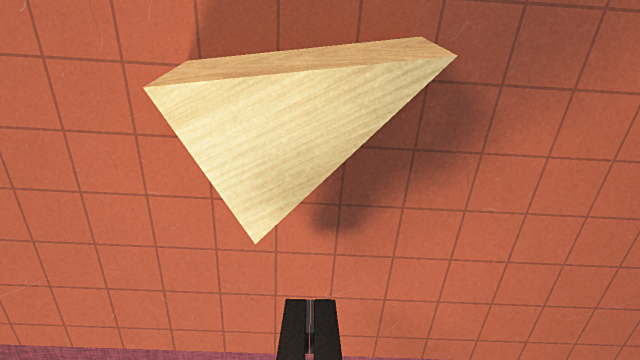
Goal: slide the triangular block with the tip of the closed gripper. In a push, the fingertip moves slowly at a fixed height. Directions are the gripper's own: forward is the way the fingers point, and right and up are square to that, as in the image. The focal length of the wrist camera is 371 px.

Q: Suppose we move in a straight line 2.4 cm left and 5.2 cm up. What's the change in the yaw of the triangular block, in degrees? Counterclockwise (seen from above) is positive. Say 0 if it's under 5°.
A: -20
